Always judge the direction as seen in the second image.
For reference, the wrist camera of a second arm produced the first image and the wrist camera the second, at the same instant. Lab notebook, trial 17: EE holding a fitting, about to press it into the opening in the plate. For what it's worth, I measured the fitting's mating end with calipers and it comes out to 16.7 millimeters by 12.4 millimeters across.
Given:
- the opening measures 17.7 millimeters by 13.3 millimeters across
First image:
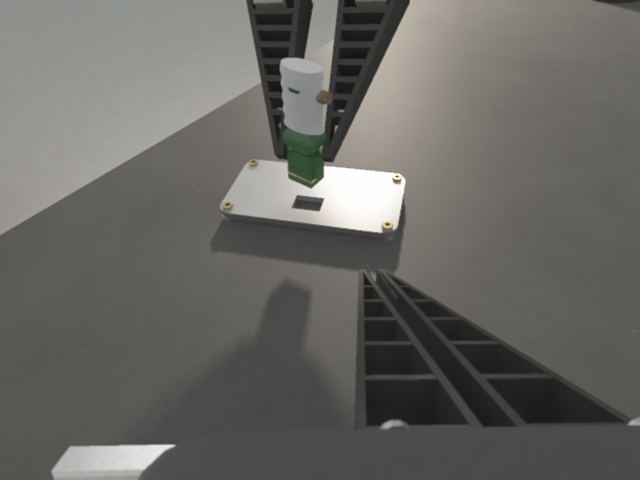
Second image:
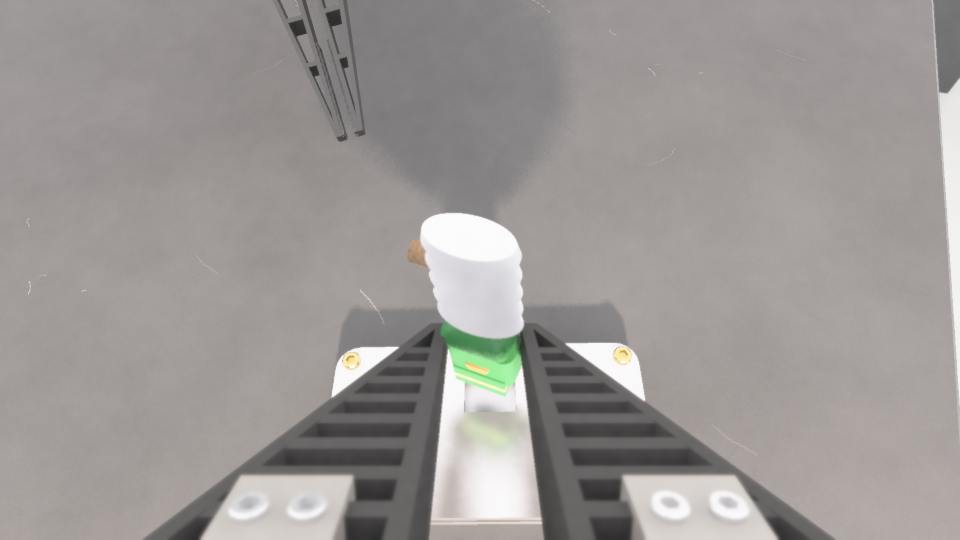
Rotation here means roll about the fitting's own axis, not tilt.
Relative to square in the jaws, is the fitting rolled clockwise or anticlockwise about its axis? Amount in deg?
clockwise, 23°
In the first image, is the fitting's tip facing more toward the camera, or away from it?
away
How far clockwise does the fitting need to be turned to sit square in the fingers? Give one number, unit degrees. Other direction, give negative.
-23
